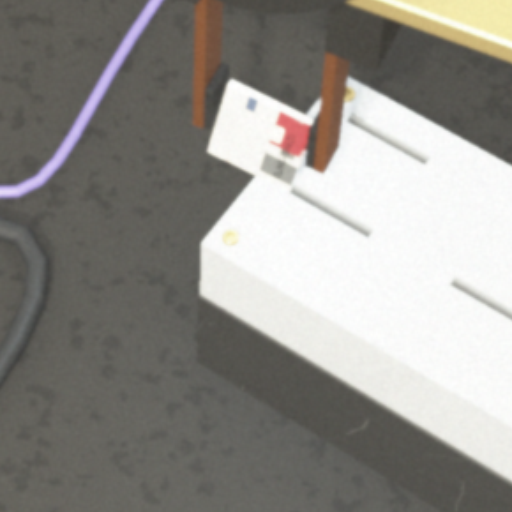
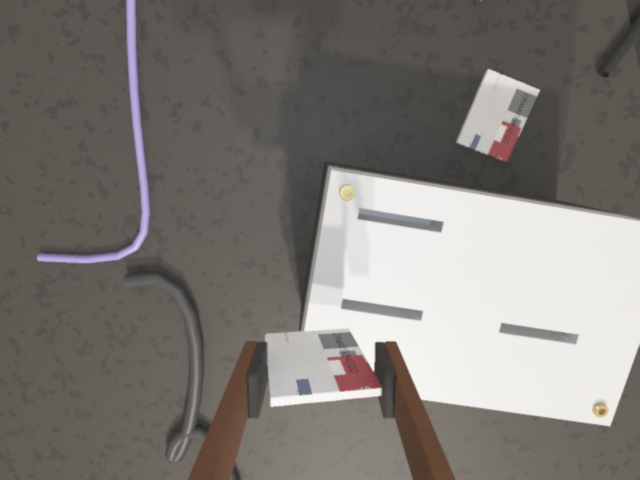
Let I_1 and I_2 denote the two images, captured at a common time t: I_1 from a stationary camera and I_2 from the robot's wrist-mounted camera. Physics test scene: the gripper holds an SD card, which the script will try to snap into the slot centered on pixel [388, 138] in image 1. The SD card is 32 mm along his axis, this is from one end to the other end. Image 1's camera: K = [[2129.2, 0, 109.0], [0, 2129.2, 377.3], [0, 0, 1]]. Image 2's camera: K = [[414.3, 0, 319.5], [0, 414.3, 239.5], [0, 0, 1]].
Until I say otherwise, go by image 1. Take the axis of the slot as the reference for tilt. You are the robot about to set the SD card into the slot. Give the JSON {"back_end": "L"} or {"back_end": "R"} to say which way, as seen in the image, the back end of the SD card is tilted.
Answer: {"back_end": "R"}
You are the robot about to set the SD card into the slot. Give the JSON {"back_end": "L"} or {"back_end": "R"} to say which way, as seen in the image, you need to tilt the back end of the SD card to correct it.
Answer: {"back_end": "L"}
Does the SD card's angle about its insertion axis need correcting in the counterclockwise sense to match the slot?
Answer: No.
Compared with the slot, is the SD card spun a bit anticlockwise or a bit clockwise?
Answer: anticlockwise
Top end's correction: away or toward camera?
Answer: away
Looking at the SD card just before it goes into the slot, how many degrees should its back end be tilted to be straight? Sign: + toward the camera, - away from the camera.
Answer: -2°
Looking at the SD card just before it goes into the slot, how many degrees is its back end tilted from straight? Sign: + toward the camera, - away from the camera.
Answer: +2°
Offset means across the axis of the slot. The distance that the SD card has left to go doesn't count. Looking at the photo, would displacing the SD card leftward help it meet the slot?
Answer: No
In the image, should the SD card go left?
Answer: No
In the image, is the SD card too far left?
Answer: Yes
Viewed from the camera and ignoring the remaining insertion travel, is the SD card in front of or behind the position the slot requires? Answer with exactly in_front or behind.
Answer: in_front
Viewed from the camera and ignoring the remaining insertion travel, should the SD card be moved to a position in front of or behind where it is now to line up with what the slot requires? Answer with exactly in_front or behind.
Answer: behind
